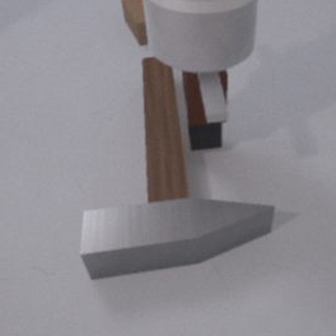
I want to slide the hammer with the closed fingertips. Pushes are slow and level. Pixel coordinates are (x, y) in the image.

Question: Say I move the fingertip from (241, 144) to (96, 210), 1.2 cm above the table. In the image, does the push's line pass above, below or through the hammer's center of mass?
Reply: Above it

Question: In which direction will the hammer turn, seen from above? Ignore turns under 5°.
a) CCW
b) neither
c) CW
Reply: a
